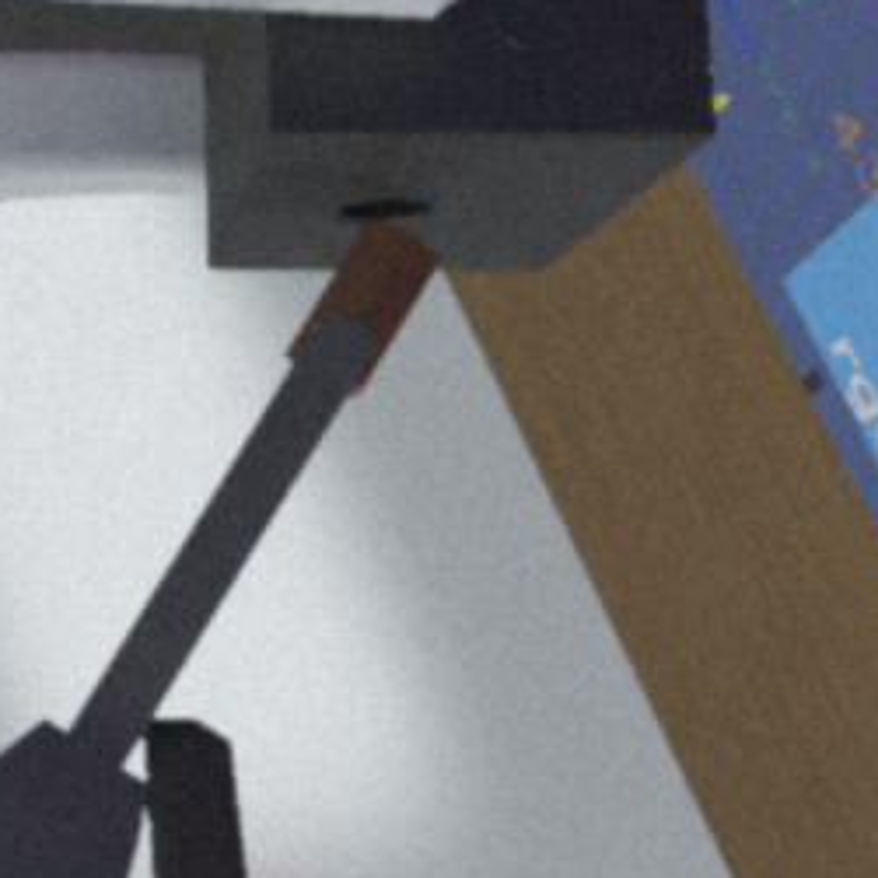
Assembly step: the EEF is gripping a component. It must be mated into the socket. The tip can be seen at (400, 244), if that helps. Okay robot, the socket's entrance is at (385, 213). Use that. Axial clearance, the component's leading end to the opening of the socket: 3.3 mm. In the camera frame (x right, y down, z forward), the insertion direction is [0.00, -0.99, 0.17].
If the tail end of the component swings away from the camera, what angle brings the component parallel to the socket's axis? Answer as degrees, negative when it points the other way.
10
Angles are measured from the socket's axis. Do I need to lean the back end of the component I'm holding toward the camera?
No.
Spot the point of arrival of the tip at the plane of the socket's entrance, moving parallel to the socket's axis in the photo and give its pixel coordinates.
(399, 202)
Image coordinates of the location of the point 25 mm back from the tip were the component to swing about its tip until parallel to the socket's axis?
(413, 574)
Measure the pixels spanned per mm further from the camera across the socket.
3.2
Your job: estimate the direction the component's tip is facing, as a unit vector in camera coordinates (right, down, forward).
[0.53, -0.83, 0.18]
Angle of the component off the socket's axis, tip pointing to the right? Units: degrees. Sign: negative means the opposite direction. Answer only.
31
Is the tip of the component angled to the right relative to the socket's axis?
yes
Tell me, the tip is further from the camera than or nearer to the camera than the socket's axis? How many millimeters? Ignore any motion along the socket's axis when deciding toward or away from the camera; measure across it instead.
3.2 mm nearer
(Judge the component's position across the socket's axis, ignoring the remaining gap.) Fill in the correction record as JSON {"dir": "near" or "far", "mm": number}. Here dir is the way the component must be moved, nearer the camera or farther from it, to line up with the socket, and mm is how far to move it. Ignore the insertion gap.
{"dir": "far", "mm": 3.2}
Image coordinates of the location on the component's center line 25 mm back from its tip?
(232, 520)
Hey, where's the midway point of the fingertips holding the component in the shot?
(11, 731)
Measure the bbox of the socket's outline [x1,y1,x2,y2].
[338, 200, 433, 225]
